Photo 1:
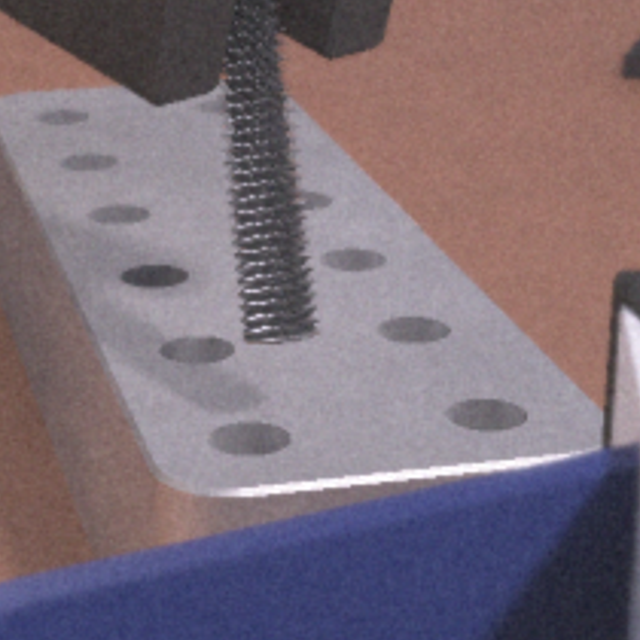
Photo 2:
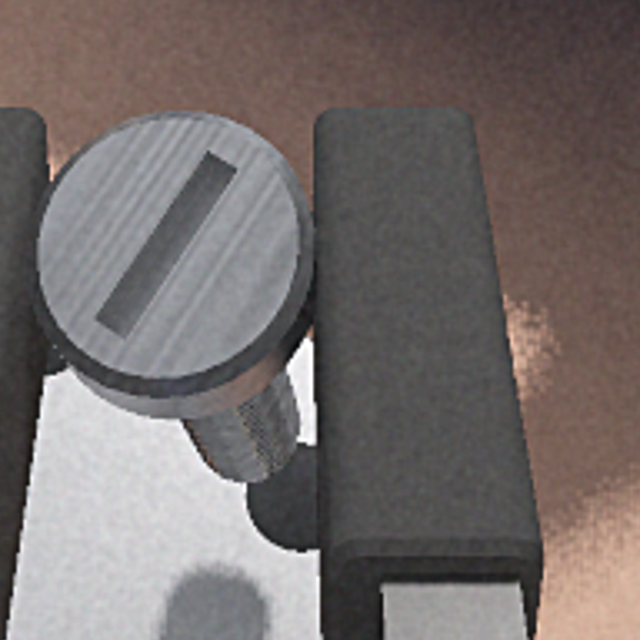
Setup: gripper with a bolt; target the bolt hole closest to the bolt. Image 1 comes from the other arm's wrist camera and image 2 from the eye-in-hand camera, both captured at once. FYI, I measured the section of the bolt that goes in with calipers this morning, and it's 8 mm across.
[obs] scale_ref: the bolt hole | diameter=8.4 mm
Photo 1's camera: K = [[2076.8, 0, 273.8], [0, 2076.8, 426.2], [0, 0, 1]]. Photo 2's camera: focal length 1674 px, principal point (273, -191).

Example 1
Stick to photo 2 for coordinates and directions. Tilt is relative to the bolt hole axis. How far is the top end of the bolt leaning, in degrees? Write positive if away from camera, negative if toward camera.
-13°
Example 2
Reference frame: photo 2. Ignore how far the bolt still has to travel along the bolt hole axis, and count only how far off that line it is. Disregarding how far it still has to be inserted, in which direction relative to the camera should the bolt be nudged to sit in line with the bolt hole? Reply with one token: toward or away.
toward
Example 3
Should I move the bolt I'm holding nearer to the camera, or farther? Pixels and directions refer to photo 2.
I should move it nearer.
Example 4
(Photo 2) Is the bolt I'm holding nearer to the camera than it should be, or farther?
It's farther than it should be.
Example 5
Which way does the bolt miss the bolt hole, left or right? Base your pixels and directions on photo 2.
left
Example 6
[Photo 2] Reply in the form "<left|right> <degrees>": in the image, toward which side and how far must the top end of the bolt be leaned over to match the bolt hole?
right 5
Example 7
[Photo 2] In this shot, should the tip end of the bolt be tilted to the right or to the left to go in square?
It should be tilted to the left.
